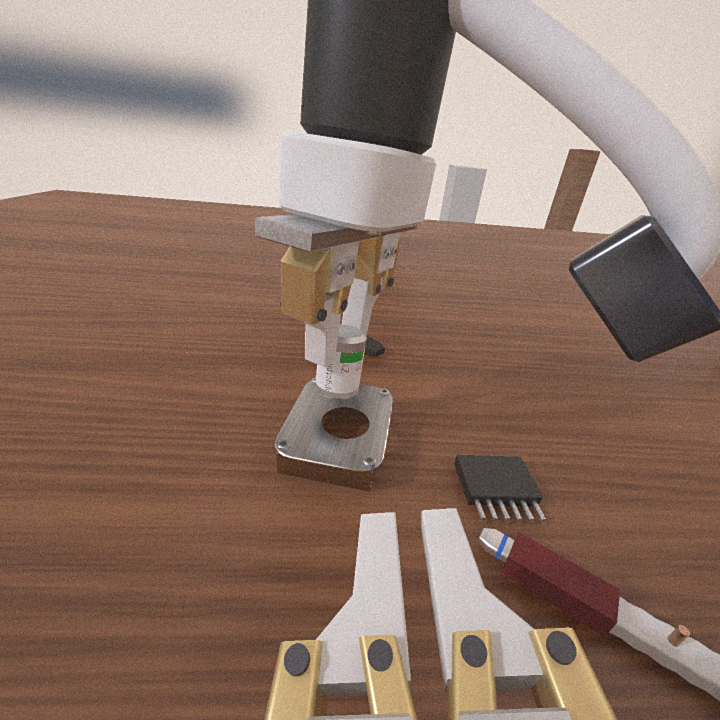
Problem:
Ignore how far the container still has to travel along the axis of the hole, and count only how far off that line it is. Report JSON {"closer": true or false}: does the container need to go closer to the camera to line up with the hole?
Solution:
{"closer": true}
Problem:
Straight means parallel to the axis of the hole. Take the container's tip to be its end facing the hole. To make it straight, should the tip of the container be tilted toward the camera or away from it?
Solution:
The tip should be tilted 7° away from the camera.
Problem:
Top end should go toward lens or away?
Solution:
toward
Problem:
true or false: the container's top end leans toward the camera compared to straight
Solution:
false
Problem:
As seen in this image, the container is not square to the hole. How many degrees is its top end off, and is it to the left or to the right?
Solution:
3 degrees, to the right
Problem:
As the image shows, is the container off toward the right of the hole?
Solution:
No
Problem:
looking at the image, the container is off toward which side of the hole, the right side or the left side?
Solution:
the left side
